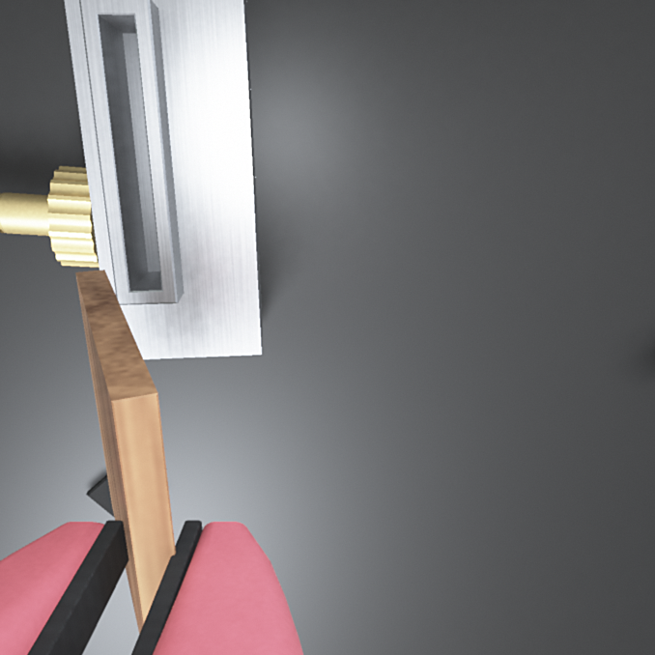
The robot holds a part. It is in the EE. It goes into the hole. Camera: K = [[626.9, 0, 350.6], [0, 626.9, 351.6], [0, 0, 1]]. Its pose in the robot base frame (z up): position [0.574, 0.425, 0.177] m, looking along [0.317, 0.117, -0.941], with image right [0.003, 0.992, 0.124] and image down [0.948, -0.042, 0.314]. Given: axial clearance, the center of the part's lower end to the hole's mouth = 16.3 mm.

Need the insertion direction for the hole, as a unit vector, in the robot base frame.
[0.00, 0.00, -1.00]

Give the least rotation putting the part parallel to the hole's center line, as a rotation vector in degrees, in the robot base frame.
[19, -5, 0]

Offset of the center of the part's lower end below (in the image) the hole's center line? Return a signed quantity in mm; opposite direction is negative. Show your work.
Leading end at (108, 396), hole at (131, 161)
Gap along the axis ≈ 16.3 mm
Pushed straight in, it lands at (126, 368)
Its miss has a component of 206.9 px down in the image
Scale that way ≈ 4.67 px/mm
Offset = 206.9 / 4.67 = 44.3 mm
So: 44.3

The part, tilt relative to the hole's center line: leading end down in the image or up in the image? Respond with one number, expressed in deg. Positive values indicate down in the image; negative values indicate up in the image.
-5

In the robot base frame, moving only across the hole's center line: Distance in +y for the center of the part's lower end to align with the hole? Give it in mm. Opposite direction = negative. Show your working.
Move right ≈ 6.0 mm, along [0.00, 1.00, 0.00]
Move down in the image ≈ -44.3 mm, along [1.00, 0.00, 0.00]
y: 6.0 × 1.0 + -44.3 × 0.0 = 6.0 mm
So: 6.0
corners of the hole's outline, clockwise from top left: (97, 14), (133, 14), (161, 290), (129, 291)
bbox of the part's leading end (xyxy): [75, 269, 136, 505]
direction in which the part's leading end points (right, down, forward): [-0.43, -0.37, 0.82]
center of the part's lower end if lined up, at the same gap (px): (113, 164)
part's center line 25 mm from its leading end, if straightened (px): (71, 455)
